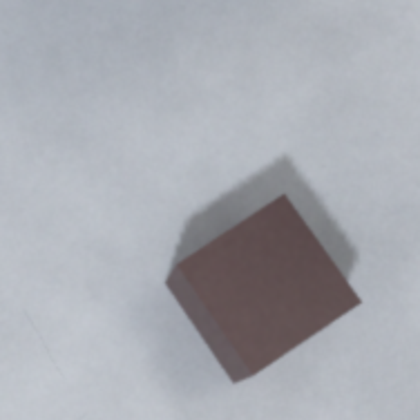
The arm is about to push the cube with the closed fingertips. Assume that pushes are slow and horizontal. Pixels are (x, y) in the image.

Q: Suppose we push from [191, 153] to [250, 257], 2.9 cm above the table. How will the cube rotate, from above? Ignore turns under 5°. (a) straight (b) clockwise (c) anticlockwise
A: a
